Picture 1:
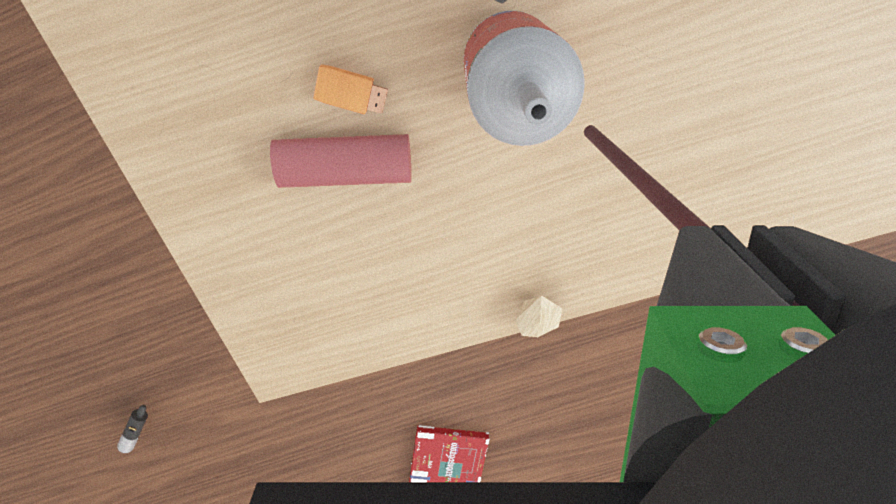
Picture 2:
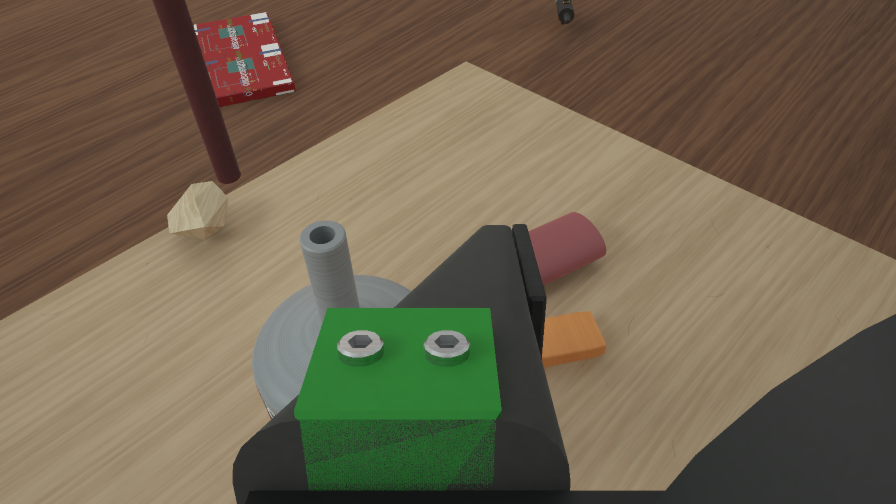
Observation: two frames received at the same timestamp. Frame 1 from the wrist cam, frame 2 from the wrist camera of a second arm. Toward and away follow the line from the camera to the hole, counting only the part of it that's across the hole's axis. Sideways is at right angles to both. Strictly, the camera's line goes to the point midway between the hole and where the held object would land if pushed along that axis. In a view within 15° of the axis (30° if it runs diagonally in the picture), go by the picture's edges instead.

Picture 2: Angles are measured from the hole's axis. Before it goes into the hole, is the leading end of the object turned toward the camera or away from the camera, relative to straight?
away

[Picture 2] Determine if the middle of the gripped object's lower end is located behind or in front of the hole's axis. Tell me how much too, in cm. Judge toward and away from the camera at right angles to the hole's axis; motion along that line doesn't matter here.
0.0 cm

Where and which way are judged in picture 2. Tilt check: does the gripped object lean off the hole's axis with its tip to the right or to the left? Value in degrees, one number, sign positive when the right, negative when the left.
0

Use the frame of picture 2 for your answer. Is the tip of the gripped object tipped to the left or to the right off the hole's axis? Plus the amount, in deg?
0 deg
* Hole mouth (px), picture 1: [538, 112]
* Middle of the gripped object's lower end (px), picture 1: [590, 131]
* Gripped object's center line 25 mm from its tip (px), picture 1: [607, 148]
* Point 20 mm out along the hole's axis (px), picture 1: [546, 125]
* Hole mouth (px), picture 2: [322, 234]
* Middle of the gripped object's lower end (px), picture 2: [228, 175]
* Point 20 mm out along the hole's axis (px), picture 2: [306, 164]
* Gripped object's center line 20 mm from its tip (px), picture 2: [199, 89]
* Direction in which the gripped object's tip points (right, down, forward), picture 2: [-0.01, 0.65, 0.76]
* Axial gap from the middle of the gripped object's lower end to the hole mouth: 2.2 cm
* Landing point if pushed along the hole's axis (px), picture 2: [255, 253]
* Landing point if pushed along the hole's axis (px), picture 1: [578, 116]

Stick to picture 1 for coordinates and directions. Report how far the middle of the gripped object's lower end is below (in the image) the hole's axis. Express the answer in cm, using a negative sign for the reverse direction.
0.2

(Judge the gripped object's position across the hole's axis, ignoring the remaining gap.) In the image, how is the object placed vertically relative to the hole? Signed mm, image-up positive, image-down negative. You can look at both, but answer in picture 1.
-2 mm

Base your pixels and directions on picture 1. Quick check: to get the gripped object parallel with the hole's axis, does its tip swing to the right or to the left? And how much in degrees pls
0 deg
